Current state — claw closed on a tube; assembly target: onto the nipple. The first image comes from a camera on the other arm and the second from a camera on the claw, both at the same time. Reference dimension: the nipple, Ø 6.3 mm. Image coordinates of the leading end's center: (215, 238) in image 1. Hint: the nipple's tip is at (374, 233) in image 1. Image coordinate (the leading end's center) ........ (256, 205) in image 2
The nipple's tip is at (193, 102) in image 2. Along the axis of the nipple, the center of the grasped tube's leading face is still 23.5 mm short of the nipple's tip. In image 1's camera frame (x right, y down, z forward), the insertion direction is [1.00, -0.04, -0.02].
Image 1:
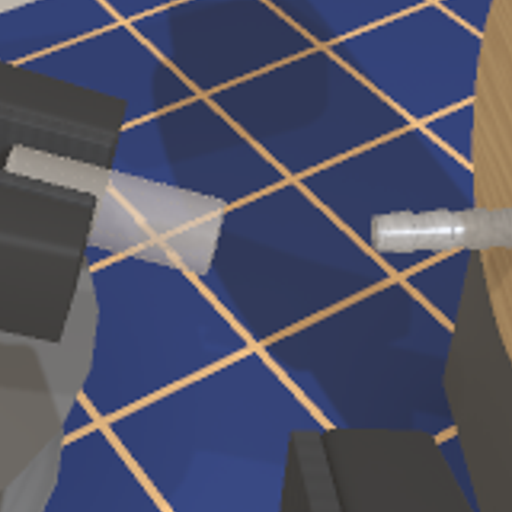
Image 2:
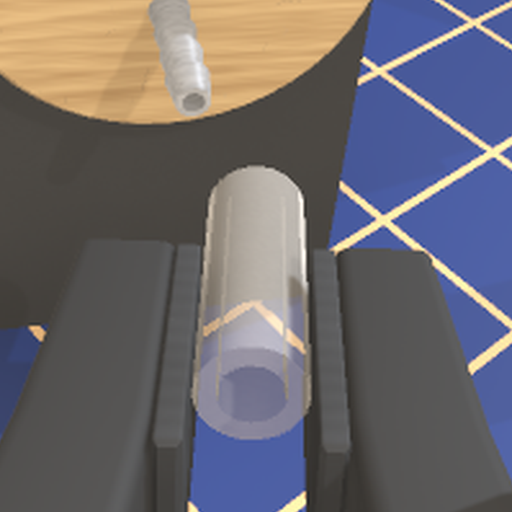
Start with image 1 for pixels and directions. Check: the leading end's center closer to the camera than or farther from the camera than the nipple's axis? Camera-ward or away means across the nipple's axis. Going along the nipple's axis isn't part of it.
closer

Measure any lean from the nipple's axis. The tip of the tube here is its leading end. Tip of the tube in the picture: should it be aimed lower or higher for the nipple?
higher

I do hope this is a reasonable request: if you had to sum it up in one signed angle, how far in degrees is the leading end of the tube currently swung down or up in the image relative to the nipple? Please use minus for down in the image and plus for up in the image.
-18°

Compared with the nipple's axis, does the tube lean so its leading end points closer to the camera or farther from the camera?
closer

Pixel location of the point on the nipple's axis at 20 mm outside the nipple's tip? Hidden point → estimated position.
(236, 239)

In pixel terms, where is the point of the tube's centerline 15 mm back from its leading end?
(113, 210)

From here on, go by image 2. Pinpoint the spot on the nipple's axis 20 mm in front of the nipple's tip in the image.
(221, 208)

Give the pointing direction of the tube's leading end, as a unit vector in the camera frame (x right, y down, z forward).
[0.00, -0.43, 0.90]

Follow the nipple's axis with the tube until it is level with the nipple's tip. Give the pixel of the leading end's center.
(218, 80)

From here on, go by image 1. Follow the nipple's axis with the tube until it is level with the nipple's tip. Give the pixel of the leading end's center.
(381, 231)
